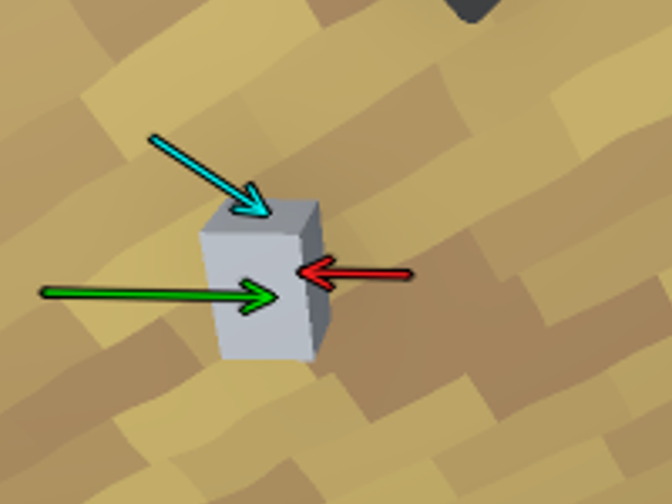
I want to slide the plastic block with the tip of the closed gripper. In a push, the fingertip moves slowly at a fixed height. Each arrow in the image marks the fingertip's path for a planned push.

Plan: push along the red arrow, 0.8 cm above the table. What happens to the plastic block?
It slides along with almost no turn.
